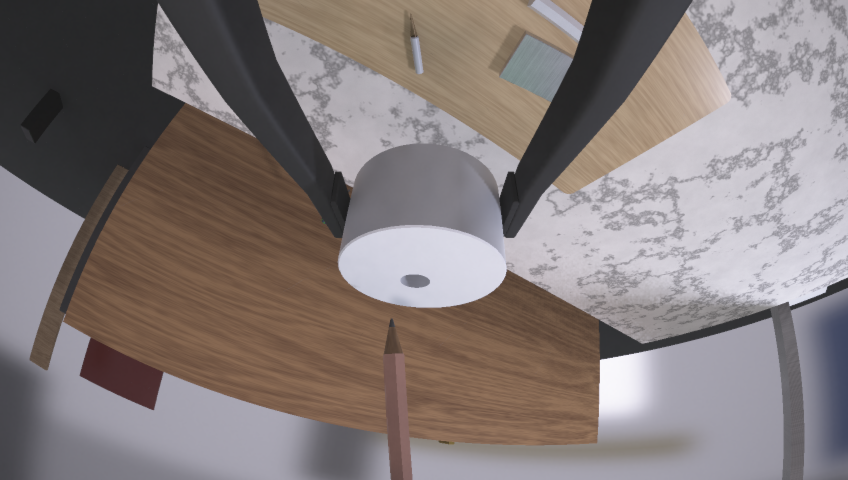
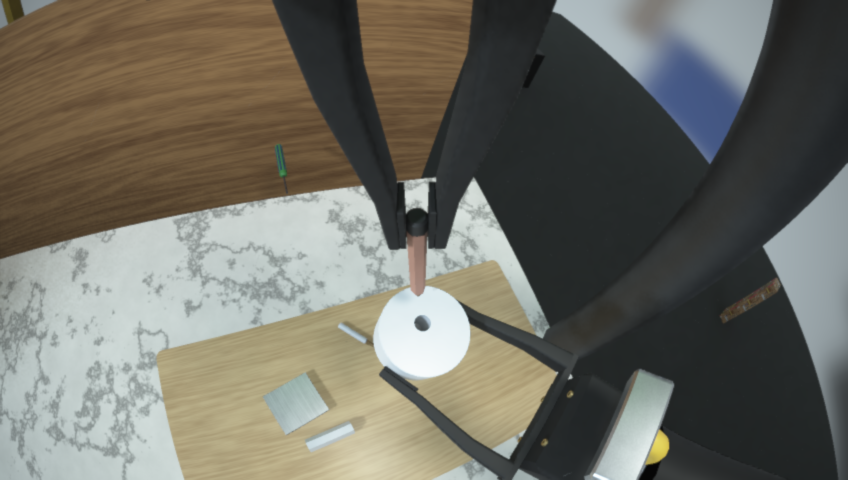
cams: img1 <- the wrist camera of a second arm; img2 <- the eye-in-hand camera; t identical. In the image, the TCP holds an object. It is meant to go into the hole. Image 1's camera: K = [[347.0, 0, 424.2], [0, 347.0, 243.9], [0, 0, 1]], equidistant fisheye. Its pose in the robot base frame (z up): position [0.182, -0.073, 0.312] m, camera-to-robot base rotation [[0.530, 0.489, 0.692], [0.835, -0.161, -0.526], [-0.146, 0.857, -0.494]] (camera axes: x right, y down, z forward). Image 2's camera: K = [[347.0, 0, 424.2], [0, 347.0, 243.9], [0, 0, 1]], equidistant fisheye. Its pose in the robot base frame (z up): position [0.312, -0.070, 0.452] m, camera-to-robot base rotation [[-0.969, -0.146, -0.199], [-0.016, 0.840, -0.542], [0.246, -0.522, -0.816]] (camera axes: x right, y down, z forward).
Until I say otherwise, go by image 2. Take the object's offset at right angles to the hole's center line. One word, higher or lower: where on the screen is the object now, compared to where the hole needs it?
higher
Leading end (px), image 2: (418, 296)
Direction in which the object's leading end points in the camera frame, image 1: [-0.07, -0.93, 0.37]
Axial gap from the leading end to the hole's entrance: 9.5 mm
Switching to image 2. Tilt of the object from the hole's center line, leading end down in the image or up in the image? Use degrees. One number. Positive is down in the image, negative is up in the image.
1
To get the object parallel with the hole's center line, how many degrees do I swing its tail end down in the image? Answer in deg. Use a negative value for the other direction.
1
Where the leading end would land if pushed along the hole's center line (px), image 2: (414, 300)
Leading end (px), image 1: (391, 318)
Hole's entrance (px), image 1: (415, 281)
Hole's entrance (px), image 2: (422, 323)
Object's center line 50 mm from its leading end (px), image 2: (417, 259)
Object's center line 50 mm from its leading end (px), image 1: (399, 458)
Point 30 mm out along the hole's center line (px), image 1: (409, 369)
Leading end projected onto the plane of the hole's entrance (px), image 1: (393, 294)
